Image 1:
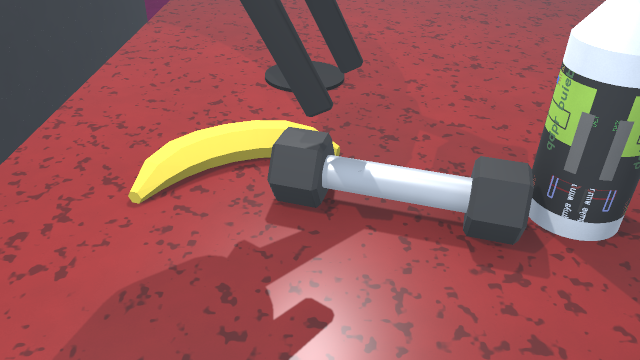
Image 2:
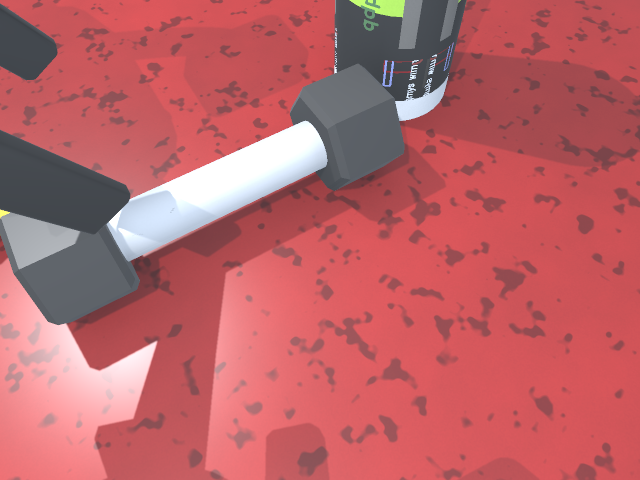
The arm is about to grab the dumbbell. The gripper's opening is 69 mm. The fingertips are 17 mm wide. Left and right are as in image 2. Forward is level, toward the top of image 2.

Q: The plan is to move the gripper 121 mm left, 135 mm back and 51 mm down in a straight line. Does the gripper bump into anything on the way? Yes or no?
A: No
